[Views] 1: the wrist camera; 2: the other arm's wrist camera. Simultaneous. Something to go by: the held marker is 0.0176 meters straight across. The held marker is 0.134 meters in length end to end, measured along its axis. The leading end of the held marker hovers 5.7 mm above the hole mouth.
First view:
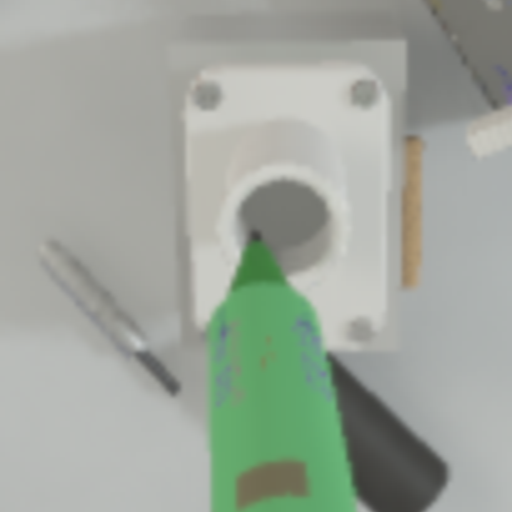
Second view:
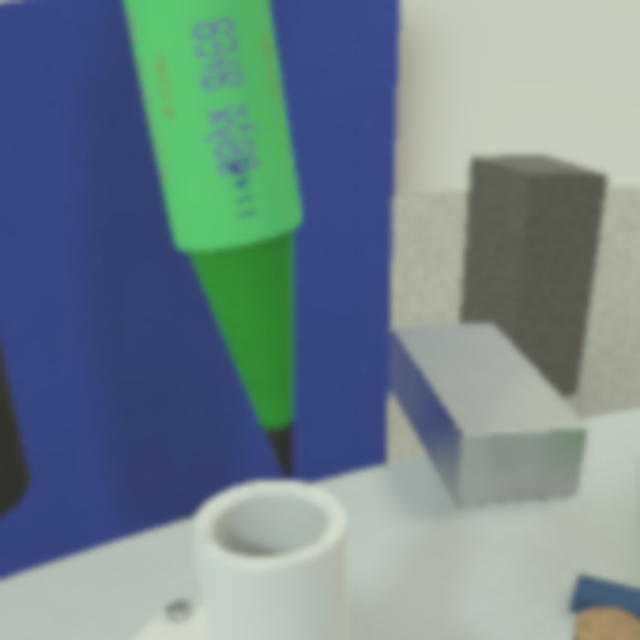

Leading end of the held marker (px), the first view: (253, 233)
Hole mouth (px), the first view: (283, 229)
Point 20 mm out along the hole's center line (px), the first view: (281, 261)
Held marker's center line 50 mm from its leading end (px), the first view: (267, 360)
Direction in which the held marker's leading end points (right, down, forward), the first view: [-0.06, -0.48, 0.87]
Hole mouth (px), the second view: (269, 519)
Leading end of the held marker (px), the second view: (288, 474)
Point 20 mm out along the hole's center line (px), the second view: (261, 408)
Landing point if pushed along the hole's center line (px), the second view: (290, 504)
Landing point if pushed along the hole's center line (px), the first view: (254, 225)

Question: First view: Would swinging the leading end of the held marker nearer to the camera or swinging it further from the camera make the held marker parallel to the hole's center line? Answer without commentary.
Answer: Further

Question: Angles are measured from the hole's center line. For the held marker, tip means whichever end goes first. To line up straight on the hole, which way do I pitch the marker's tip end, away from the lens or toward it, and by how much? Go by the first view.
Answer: Away from the lens, 6°

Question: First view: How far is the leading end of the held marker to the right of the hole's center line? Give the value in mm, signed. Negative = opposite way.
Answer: -5.5

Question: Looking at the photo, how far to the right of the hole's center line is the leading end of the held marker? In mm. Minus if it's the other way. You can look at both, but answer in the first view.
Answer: -5.5
